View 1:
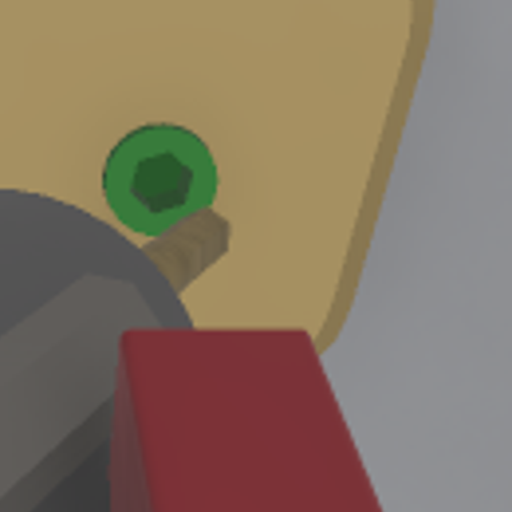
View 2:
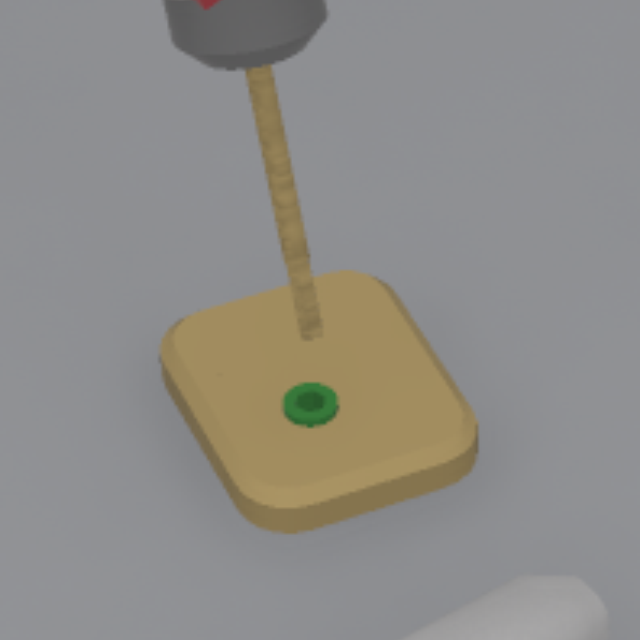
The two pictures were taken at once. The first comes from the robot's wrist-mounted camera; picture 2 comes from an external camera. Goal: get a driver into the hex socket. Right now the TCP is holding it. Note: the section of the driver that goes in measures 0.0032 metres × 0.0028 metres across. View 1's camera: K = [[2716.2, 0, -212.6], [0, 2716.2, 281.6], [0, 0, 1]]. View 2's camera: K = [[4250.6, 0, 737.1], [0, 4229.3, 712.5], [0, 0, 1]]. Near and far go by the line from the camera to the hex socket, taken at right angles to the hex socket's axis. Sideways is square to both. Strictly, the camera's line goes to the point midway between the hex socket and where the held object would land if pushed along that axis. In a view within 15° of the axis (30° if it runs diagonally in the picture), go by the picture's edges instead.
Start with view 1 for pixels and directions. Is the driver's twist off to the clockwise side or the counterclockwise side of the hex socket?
counterclockwise

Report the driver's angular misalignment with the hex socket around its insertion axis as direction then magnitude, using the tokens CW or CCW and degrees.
CCW 12

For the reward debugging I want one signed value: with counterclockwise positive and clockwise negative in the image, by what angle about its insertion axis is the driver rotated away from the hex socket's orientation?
12°

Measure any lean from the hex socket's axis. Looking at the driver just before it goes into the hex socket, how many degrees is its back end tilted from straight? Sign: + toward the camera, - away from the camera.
+15°

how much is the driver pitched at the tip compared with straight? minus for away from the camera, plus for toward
-15°

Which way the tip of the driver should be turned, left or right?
It should be turned to the left.

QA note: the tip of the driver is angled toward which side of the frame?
Right

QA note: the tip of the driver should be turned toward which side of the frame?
Left

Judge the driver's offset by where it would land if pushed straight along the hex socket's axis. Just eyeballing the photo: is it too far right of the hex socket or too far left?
It's too far right.
